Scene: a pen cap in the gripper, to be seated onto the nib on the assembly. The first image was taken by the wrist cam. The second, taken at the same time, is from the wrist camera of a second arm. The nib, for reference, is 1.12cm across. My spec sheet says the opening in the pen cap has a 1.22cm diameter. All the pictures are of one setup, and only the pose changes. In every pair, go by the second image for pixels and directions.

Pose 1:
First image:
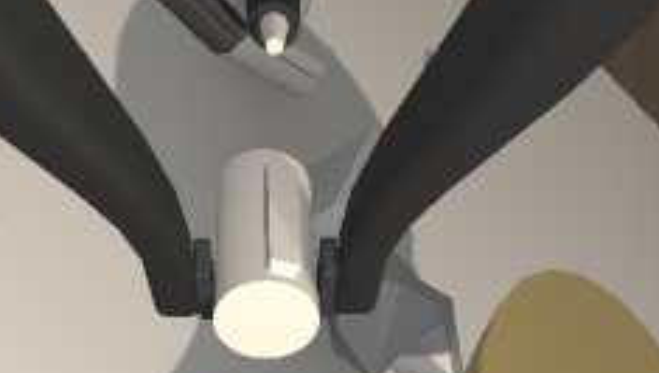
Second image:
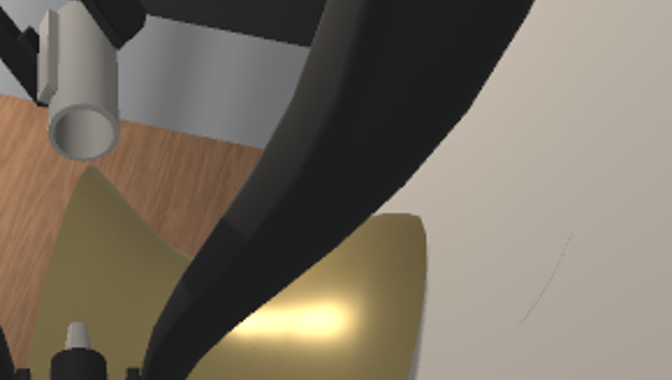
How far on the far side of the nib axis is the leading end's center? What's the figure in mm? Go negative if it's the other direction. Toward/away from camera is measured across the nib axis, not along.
-1.9
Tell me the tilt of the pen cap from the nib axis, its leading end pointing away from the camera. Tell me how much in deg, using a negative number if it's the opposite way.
-1

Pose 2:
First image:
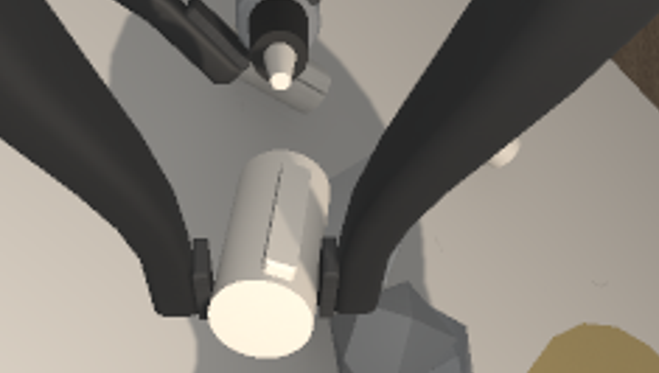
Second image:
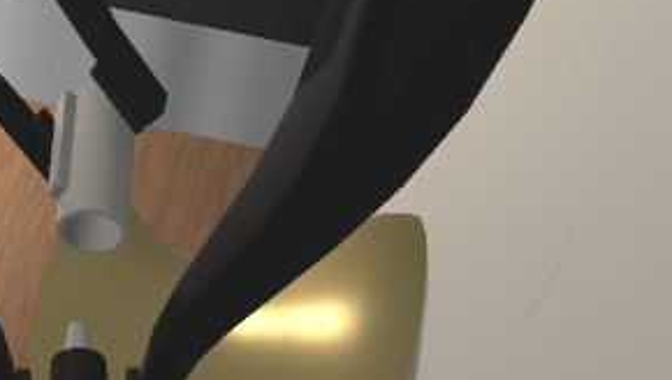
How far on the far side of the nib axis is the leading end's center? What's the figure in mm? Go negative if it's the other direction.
3.1
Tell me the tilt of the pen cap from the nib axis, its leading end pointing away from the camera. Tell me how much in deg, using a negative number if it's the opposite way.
5

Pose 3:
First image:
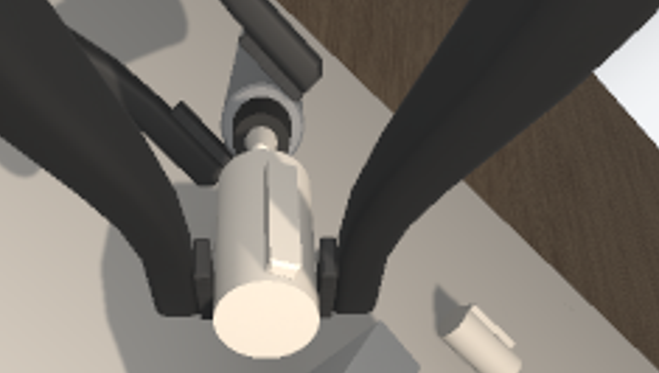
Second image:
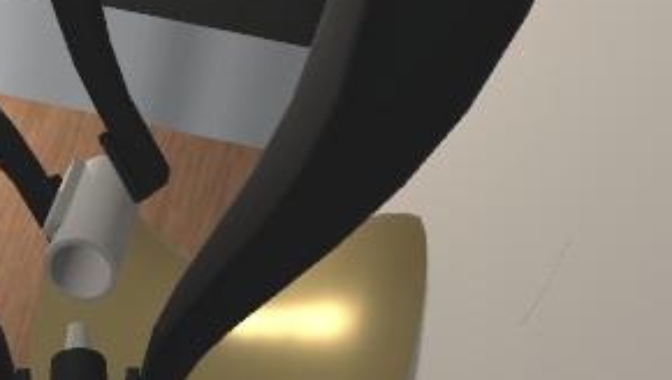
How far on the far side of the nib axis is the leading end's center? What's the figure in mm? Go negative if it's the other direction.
1.7
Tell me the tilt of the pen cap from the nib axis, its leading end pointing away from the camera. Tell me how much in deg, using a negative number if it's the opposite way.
-15

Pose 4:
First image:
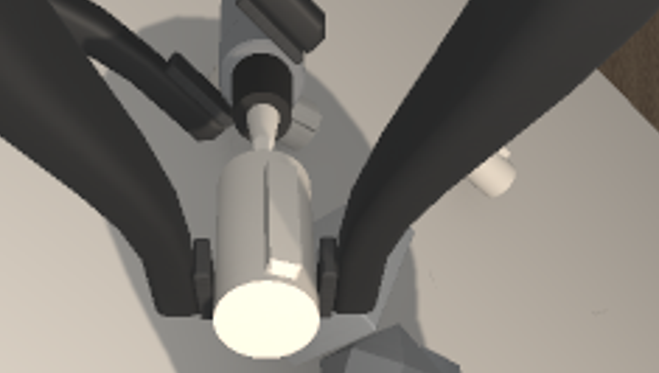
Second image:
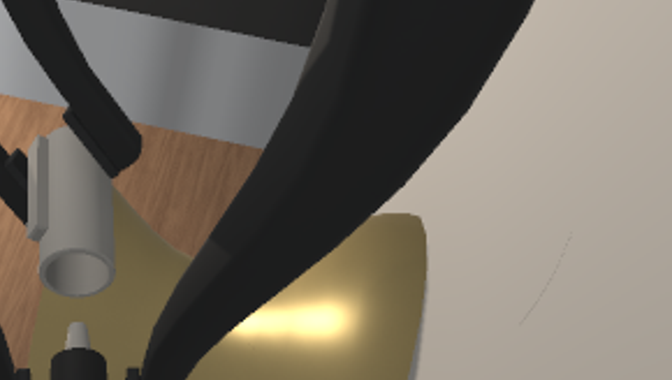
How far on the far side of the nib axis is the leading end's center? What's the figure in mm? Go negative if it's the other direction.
0.0
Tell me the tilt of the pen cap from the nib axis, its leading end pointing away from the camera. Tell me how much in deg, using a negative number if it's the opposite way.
0
